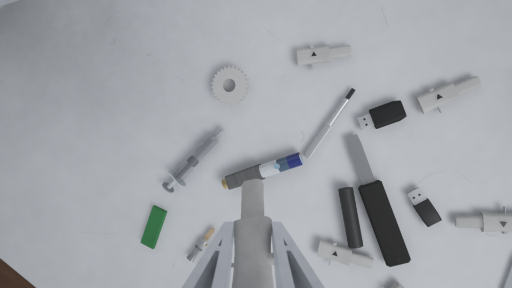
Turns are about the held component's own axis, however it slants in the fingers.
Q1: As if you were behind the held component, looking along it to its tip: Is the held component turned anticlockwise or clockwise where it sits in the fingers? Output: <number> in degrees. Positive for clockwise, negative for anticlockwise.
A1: -21
